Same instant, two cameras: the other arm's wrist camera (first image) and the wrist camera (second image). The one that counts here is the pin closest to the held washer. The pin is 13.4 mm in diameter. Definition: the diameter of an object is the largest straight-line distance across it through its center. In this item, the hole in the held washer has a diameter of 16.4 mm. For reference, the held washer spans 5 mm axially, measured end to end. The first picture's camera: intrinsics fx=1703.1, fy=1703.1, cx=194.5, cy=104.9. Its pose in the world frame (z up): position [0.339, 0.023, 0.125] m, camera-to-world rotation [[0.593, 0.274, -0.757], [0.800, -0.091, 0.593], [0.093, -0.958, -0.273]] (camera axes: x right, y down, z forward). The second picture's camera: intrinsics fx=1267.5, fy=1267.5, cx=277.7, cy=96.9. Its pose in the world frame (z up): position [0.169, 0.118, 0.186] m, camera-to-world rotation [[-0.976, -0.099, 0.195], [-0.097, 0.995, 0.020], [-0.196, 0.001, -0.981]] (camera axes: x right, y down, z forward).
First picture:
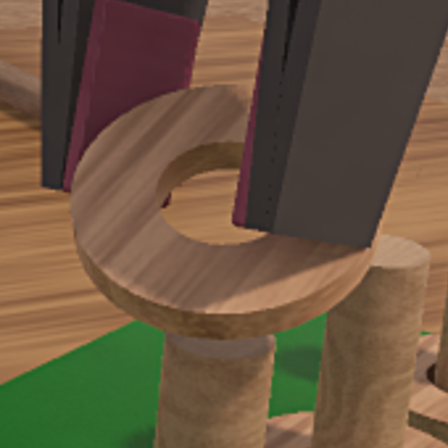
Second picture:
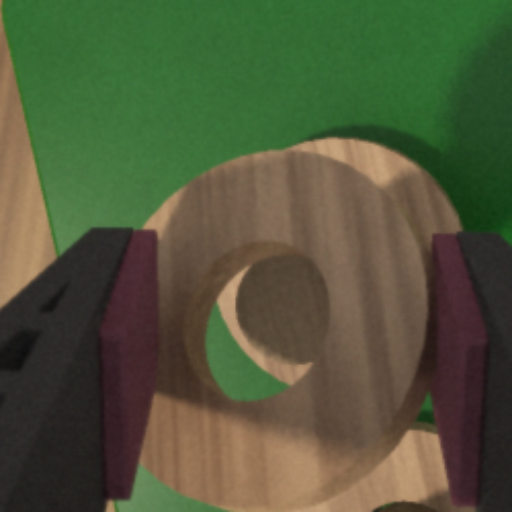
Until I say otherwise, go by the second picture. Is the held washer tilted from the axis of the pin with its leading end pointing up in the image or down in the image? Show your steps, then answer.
Leading end at (275, 331)
10 mm back along its center line: (231, 304)
If it were straight, that would be at (254, 350)
The difference has a component of 42.5 px up in the image
At about 10.39 px/mm, that's 42.5 / 10.39 = 4.1 mm
Its tail end leans asin(4.1 / 10) = 24° that way, so its leading end points down in the image
=> down

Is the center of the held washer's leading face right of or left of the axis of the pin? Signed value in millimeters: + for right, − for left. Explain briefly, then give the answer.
Leading end at (275, 331), pin at (292, 306)
Gap along the axis ≈ 14.5 mm
Pushed straight on, it lands at (300, 308)
Its miss has a component of 8.7 px right
Scale that way ≈ 8.59 px/mm
Offset = 8.7 / 8.59 = 1.0 mm
=> +1.0

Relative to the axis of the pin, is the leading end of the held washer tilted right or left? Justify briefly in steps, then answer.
Leading end at (275, 331)
10 mm back along its center line: (231, 304)
If it were straight, that would be at (254, 350)
The difference has a component of 26.7 px left
At about 10.14 px/mm, that's 26.7 / 10.14 = 2.6 mm
Its tail end leans asin(2.6 / 10) = 15° that way, so its leading end points right
=> right
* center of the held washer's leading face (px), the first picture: (227, 219)
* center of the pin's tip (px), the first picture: (220, 335)
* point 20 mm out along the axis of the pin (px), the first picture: (237, 178)
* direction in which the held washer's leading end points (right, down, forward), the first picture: [0.04, 0.72, 0.69]
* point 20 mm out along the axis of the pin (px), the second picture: (254, 339)
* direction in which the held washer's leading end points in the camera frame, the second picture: [0.43, 0.41, 0.81]
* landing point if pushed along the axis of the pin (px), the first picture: (215, 332)

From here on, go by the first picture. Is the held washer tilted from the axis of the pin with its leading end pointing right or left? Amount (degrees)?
right, 6°

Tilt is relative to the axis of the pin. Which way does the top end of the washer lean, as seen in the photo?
Left

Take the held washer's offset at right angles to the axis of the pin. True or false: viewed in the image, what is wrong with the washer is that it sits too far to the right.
False
